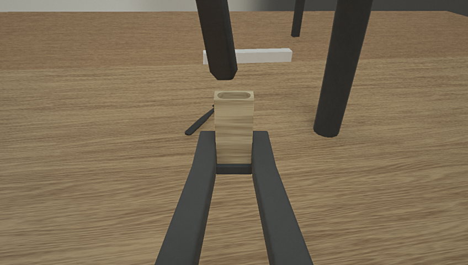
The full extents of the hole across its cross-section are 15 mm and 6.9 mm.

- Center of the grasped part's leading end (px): [225, 78]
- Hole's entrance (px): [234, 95]
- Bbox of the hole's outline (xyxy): [217, 91, 250, 98]
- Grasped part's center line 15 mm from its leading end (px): [219, 45]
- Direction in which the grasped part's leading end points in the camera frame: [0.15, 0.86, 0.49]
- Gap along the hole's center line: 5.5 mm
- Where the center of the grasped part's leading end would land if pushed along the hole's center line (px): [225, 89]
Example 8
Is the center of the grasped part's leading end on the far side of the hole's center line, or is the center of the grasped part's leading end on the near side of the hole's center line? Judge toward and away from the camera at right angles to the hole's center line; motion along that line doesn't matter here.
Far side
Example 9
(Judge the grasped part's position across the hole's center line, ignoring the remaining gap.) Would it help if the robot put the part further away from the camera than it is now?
No
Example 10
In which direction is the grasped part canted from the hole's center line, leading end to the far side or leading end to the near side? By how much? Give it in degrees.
5° to the near side
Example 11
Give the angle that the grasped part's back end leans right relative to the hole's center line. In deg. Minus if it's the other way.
-9
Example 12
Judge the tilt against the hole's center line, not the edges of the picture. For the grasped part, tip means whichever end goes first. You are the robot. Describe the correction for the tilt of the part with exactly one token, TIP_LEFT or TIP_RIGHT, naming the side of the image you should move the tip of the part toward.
TIP_LEFT
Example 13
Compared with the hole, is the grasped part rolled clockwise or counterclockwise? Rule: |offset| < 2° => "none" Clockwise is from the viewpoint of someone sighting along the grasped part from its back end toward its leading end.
Clockwise
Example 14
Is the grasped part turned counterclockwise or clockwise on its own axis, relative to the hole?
Clockwise
